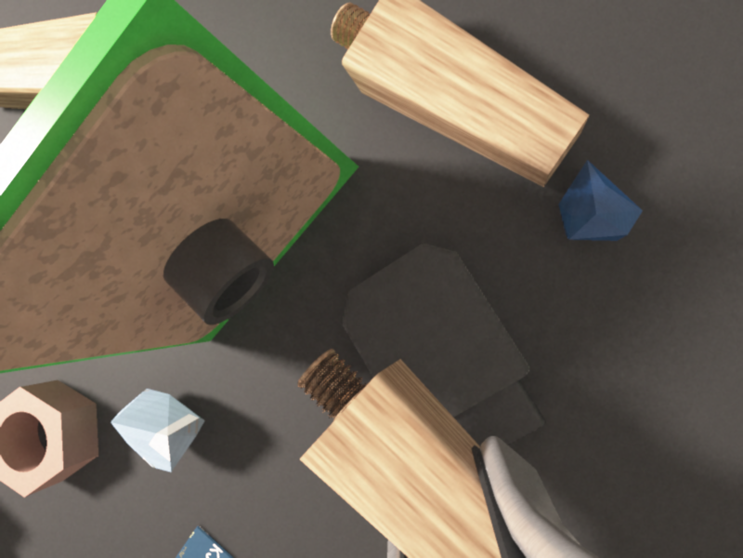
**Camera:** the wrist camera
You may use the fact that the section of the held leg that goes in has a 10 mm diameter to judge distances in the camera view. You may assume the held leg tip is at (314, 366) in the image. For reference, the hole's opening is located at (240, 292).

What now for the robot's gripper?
Move the held leg 4.6 mm closer to the camera. Then push it straight in.
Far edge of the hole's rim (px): (247, 298)
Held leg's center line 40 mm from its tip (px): (472, 524)
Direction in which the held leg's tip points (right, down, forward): [-0.72, -0.67, 0.19]
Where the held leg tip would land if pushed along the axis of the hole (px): (246, 297)
